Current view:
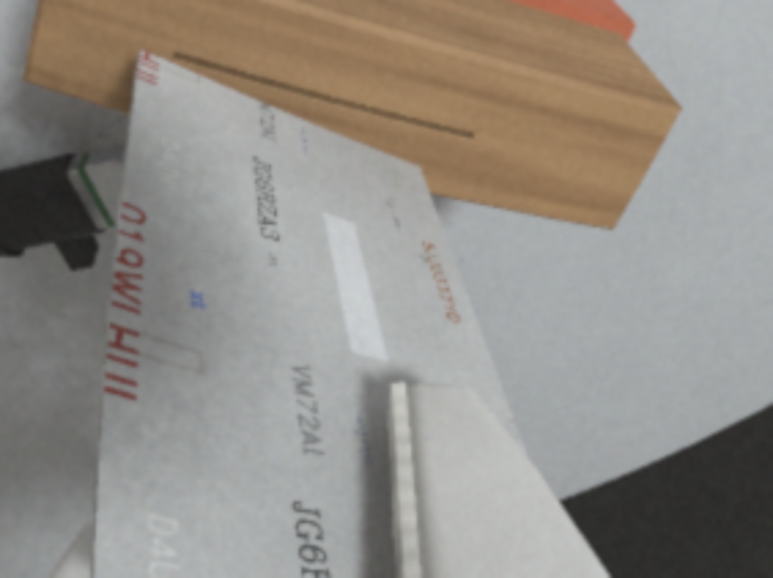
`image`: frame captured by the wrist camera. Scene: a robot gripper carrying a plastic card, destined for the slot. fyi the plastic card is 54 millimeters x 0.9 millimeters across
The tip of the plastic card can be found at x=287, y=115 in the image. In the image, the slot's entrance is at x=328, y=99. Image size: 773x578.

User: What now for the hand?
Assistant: Swing the plastic card's tail end 5.4 degrees to the left and 4.5 degrees toward the viewer, pivoting on its tip. Roll it 12.4 degrees anticlockwise, as seen from its tail end. Move the plastic card 0.0069 m to the right and 0.0008 m toward the viewer. Then push it straight in.
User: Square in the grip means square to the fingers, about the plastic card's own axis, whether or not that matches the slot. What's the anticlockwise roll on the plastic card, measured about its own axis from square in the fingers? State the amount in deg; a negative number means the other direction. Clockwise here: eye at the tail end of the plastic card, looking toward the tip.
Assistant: -31.1
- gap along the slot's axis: 0.0034 m
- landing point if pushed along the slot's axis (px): x=287, y=105
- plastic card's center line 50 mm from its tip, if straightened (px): x=286, y=333
